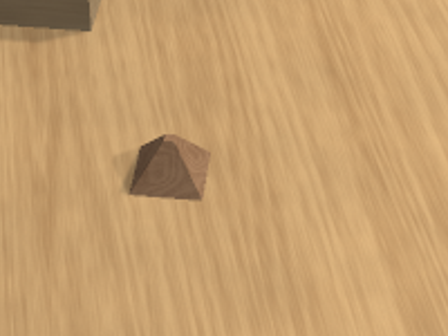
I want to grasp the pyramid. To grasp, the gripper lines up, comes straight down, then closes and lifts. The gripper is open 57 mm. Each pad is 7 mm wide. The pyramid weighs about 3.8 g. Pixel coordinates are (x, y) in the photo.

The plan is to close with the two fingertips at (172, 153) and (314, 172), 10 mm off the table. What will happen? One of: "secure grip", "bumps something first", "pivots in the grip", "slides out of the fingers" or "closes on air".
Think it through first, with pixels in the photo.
Way in: a finger hits the pyramid at (167, 140).
Answer: bumps something first
